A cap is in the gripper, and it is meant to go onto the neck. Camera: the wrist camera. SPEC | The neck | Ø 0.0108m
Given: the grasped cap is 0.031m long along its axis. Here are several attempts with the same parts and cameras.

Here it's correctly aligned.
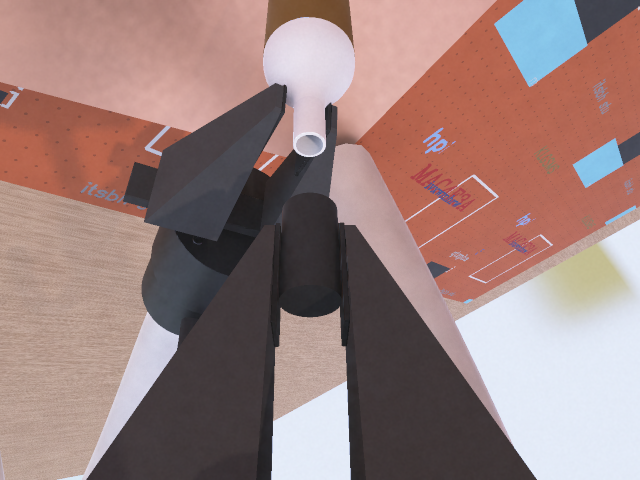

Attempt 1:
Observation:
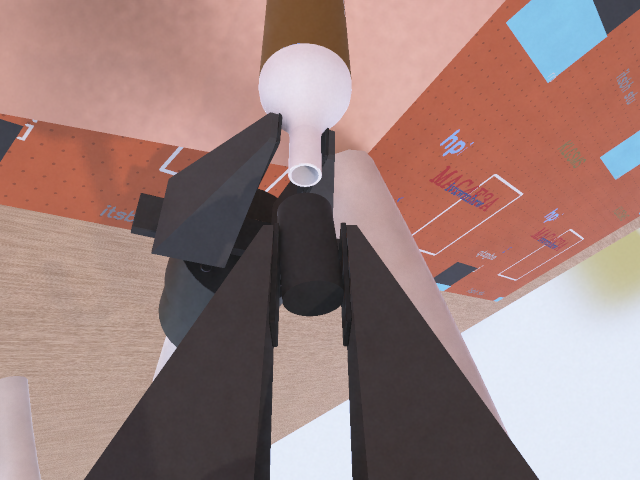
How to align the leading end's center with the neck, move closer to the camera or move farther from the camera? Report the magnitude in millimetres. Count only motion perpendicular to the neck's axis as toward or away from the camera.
farther, 4 mm
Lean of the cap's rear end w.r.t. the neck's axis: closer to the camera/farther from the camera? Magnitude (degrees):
closer, 3°
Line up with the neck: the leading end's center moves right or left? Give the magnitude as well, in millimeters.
0 mm
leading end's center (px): (304, 211)
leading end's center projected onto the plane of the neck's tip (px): (304, 165)

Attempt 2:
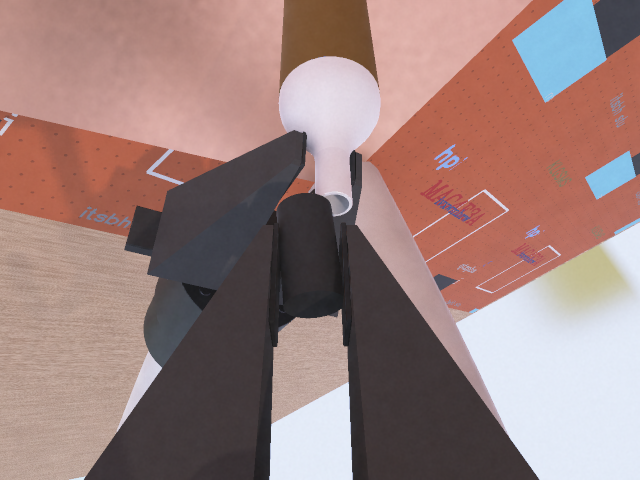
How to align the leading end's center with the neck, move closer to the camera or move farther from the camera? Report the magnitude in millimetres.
closer, 1 mm
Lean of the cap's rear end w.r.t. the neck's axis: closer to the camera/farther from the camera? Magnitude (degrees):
farther, 5°
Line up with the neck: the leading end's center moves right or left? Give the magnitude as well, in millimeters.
right, 9 mm
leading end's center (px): (303, 209)
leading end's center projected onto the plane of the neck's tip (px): (303, 206)

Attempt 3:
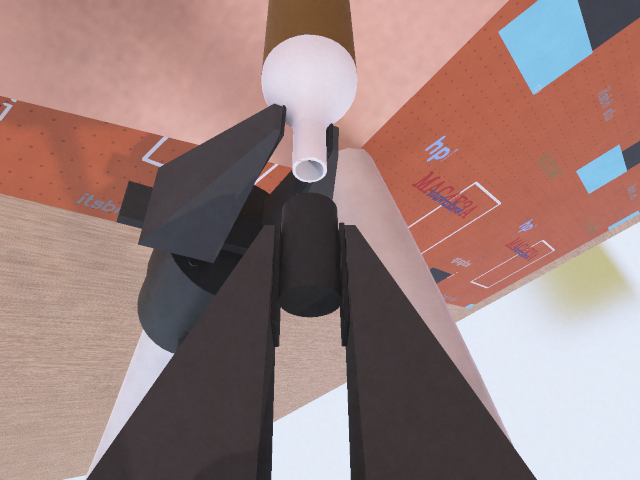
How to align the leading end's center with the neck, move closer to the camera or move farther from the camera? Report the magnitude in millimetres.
0 mm
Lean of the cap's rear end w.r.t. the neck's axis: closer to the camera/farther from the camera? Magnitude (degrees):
0°
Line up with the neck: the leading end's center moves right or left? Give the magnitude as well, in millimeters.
0 mm
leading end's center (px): (309, 210)
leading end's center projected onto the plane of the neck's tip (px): (309, 170)

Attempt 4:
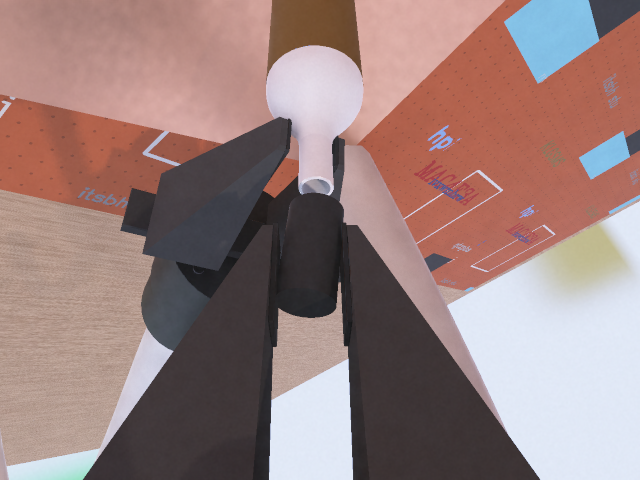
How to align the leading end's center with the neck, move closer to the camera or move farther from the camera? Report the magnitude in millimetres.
farther, 3 mm
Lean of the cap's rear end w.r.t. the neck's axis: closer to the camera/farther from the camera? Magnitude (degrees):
0°
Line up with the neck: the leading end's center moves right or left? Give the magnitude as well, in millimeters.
0 mm
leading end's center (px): (316, 209)
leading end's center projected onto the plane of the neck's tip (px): (316, 181)

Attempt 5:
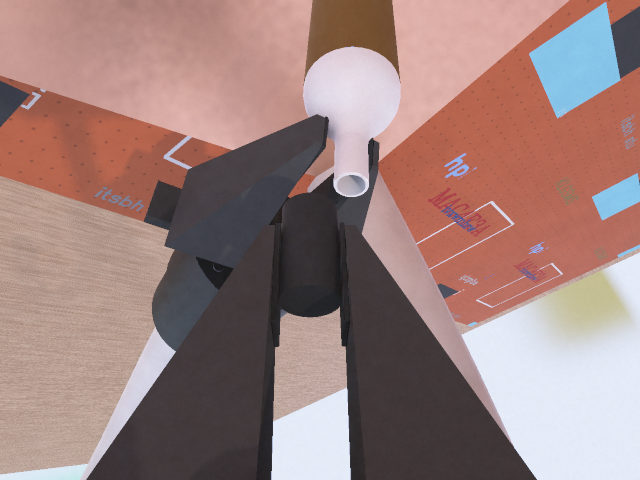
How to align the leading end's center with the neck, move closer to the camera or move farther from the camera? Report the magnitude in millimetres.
0 mm
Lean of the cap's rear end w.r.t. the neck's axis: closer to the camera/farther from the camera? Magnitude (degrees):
farther, 1°
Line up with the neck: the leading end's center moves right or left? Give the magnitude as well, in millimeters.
right, 12 mm
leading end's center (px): (309, 210)
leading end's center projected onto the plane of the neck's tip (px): (311, 183)

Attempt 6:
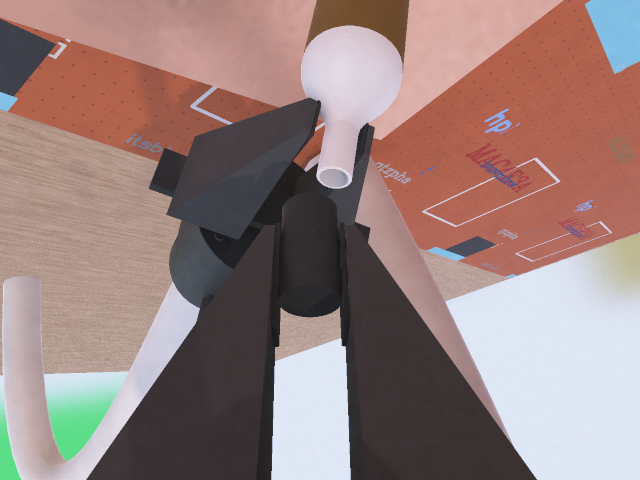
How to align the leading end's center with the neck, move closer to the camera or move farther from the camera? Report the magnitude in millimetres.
closer, 1 mm
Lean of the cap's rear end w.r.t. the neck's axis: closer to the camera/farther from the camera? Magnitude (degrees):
closer, 8°
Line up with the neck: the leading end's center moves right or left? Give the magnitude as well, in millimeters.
right, 5 mm
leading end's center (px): (309, 210)
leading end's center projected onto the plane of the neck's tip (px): (316, 177)

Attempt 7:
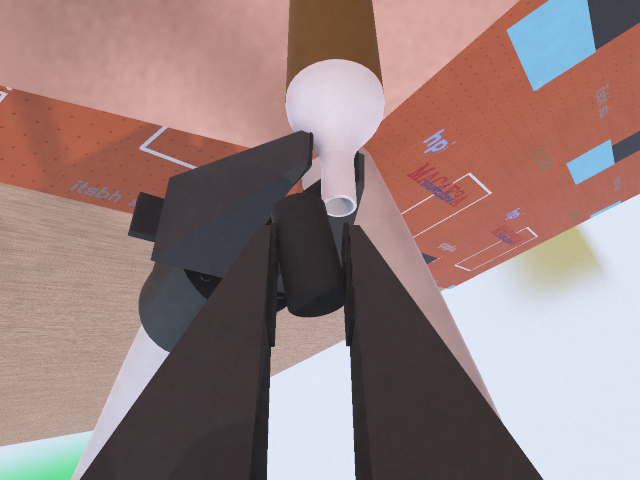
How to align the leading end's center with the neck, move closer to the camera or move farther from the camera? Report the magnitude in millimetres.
farther, 6 mm
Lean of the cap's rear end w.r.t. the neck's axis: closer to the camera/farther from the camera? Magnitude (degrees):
closer, 1°
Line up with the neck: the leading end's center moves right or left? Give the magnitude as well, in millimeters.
right, 12 mm
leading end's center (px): (298, 210)
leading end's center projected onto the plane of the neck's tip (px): (298, 195)
